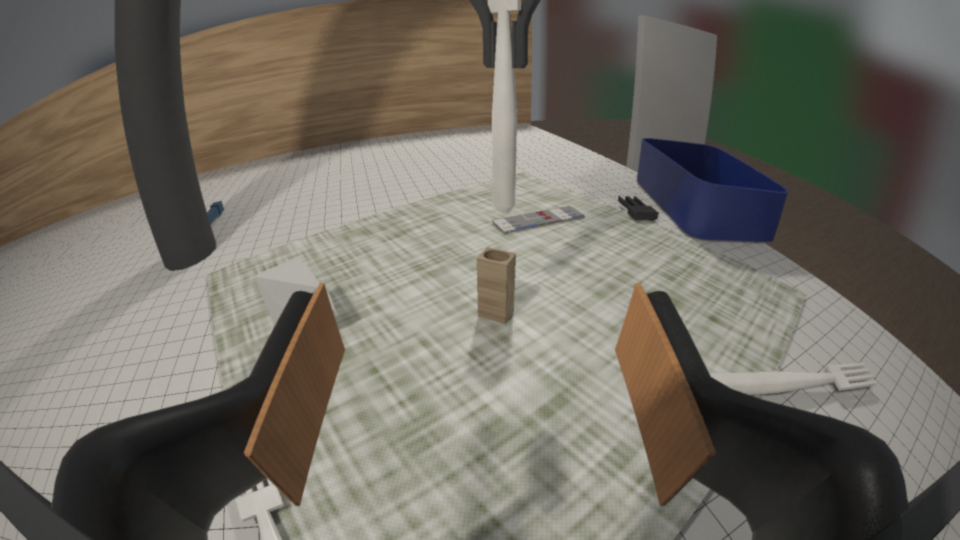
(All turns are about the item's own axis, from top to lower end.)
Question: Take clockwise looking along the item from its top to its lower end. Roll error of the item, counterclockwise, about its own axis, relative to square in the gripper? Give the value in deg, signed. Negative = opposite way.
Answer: -26
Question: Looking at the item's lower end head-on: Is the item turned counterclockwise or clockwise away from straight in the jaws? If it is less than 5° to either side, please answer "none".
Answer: counterclockwise
